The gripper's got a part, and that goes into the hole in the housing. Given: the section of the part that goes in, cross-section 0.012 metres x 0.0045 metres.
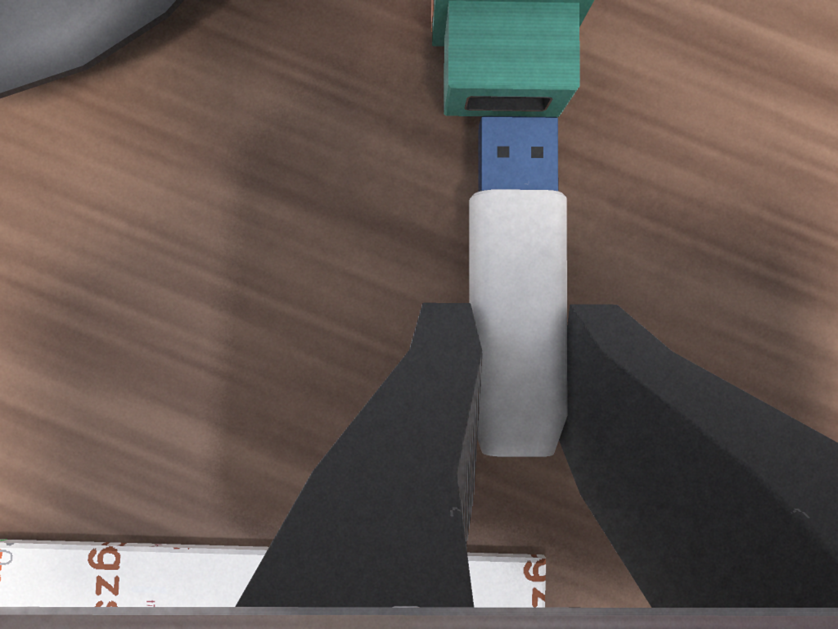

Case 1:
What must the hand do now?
Move the part 1.6 mm to the left and 1.3 mm toward the viewer. Then guide it straight in.

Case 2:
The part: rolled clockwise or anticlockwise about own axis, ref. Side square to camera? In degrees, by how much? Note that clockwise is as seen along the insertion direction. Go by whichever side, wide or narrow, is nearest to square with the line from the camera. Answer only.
10.1 deg clockwise

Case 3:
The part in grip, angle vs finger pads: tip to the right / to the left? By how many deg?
0.1 deg left

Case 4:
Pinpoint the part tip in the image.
(517, 121)

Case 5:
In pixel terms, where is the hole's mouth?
(507, 103)

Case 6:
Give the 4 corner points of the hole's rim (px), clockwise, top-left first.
(469, 96), (551, 97), (543, 110), (466, 109)

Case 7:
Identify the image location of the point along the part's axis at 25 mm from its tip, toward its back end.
(517, 277)

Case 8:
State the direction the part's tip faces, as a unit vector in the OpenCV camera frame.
[0.01, -1.00, 0.04]

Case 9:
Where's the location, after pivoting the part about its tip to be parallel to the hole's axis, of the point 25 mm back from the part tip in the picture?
(517, 277)

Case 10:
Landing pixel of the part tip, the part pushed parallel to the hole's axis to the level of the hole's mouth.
(517, 106)

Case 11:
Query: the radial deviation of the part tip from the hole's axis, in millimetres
2.0
